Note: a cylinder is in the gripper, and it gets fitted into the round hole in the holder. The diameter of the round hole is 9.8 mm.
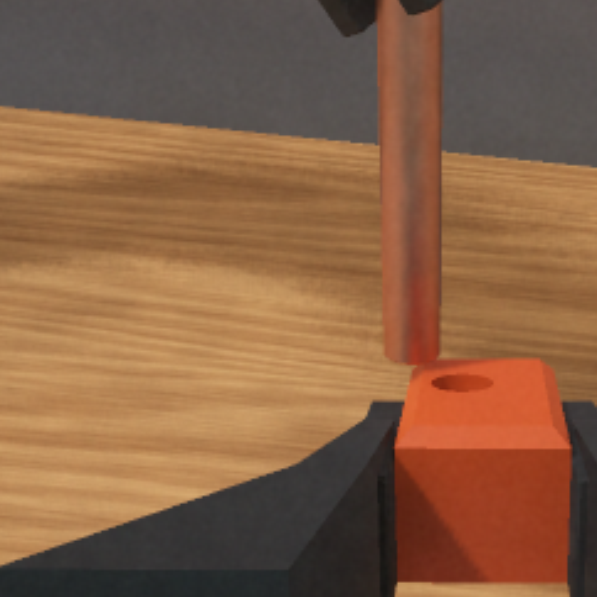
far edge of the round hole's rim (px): (461, 374)
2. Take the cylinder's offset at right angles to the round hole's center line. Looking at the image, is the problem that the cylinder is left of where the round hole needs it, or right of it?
It's left of it.
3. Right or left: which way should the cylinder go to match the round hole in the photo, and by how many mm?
Right, 8 mm
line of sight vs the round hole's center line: 74°
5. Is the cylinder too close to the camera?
No.
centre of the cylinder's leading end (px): (412, 354)
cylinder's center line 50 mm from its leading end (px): (409, 27)
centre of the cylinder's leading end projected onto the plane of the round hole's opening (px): (412, 365)
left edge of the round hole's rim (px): (430, 383)
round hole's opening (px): (462, 382)
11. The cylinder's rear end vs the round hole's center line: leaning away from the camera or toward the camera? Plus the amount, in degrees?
toward, 9°
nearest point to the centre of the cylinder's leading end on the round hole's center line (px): (462, 370)
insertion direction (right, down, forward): [0.00, 0.94, 0.34]
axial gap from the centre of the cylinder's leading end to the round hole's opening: 2 mm
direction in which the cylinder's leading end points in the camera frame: [-0.03, 0.88, 0.48]
